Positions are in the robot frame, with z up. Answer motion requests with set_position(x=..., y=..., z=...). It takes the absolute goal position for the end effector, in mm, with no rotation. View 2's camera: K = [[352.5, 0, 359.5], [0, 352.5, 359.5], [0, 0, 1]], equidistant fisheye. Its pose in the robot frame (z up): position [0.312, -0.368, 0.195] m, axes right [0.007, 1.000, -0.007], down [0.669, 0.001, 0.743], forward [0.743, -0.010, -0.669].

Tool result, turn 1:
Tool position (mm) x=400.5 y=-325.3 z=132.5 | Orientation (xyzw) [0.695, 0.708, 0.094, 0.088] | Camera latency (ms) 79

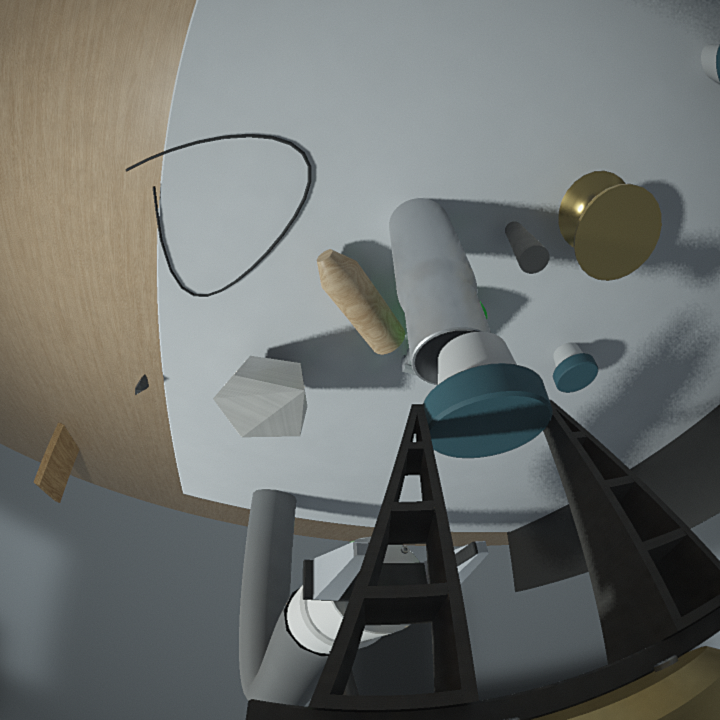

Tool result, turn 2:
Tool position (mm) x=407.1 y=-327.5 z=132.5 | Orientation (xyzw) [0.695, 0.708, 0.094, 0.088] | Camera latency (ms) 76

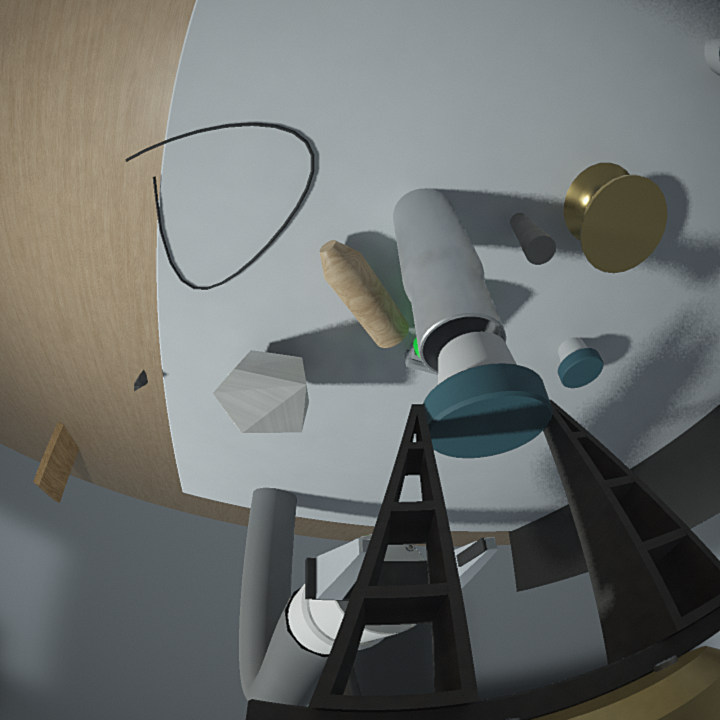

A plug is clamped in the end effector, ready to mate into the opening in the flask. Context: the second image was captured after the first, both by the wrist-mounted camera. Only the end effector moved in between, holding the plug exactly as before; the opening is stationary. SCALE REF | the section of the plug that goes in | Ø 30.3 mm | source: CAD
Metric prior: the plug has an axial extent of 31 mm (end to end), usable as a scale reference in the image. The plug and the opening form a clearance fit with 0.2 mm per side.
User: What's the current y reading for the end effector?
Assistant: -327.5 mm
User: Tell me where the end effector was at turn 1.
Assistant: x=400.5 y=-325.3 z=132.5
